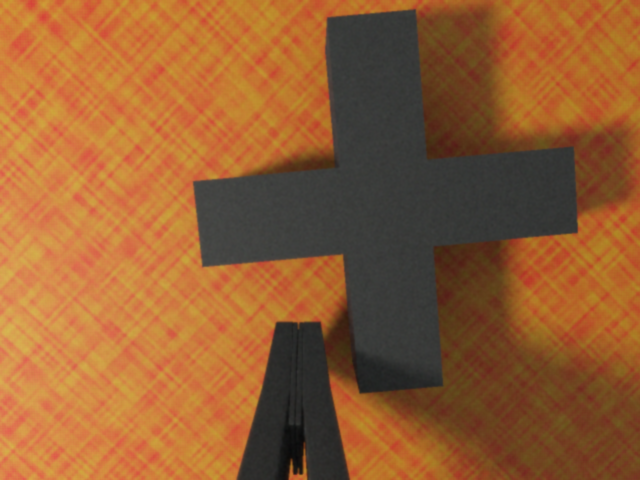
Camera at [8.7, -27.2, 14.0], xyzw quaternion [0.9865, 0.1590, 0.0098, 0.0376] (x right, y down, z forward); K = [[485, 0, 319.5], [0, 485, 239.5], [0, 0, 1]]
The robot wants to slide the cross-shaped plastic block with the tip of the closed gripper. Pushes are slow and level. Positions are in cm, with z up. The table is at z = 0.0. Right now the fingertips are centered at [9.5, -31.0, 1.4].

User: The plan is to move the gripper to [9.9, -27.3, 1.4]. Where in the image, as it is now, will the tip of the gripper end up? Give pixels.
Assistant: [358, 222]

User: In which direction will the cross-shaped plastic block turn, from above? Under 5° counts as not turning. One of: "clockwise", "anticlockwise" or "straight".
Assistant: straight

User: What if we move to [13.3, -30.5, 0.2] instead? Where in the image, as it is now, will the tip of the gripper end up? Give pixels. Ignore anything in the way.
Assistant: [431, 359]

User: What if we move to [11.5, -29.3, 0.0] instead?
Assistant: [383, 300]

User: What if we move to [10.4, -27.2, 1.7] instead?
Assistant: [378, 226]
